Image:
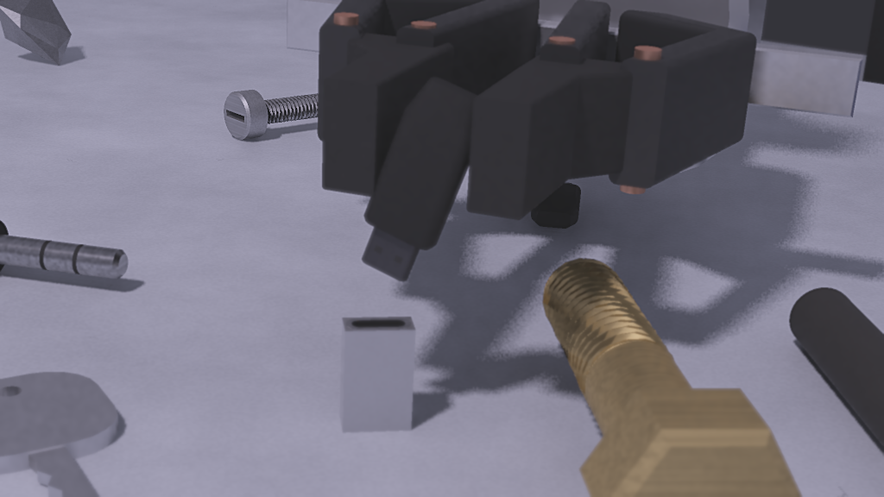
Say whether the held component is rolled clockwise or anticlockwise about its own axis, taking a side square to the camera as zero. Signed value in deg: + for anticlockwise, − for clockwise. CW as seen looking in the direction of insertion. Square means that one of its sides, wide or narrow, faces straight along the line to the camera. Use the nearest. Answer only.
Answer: -13

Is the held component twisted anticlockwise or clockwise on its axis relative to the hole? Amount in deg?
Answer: clockwise, 28°

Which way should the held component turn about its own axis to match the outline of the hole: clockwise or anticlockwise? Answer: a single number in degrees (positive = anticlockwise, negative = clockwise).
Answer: +28

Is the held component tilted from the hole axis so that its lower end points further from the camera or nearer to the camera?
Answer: further

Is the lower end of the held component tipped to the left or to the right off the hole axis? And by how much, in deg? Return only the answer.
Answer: left, 18°
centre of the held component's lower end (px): (383, 270)
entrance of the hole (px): (378, 323)
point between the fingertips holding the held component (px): (422, 148)
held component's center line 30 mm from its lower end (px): (451, 102)
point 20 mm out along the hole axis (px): (382, 208)
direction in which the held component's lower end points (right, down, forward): [-0.36, 0.87, 0.33]
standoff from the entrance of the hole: 9.5 mm
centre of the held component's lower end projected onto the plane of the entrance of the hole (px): (381, 324)
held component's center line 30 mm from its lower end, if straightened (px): (390, 88)
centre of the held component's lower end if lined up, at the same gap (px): (380, 269)
